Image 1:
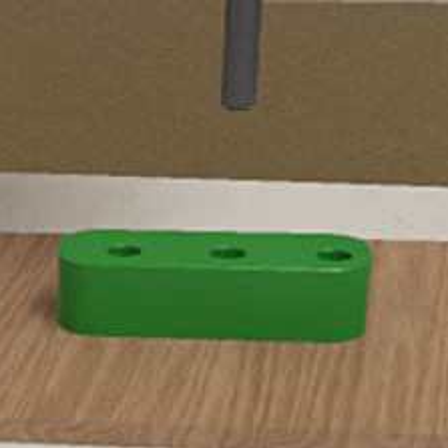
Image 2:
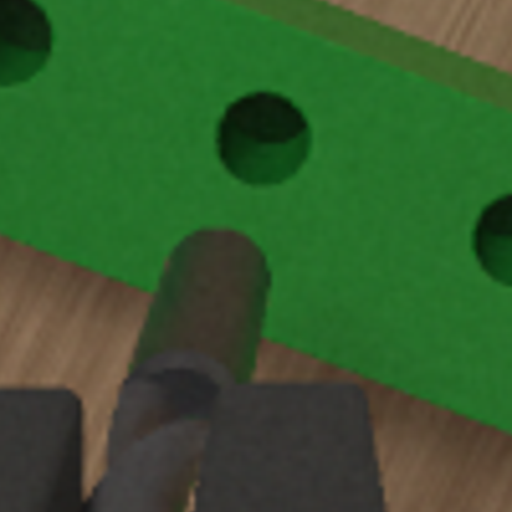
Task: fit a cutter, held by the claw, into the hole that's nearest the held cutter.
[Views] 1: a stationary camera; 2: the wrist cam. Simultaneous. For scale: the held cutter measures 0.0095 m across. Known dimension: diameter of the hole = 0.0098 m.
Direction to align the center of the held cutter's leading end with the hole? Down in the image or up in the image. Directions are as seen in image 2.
up

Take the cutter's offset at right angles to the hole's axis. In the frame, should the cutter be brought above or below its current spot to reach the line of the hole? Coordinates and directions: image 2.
Above

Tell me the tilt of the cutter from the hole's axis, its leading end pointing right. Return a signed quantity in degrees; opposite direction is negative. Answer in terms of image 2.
0.0

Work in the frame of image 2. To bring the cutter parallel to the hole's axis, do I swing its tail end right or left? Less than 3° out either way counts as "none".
none

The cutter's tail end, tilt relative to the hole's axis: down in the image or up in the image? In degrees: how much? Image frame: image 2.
0.0°

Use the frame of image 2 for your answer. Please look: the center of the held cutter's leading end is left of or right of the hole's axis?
left

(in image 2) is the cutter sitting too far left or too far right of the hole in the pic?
too far left
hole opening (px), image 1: [227, 252]
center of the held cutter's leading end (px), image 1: [238, 107]
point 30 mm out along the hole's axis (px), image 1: [233, 147]
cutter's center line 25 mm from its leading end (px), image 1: [243, 14]
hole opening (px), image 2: [262, 140]
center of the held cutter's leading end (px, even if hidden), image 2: [217, 278]
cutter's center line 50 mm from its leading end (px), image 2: [156, 502]
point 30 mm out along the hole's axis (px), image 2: [243, 218]
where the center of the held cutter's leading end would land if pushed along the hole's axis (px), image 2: [247, 164]
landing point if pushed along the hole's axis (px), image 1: [229, 249]
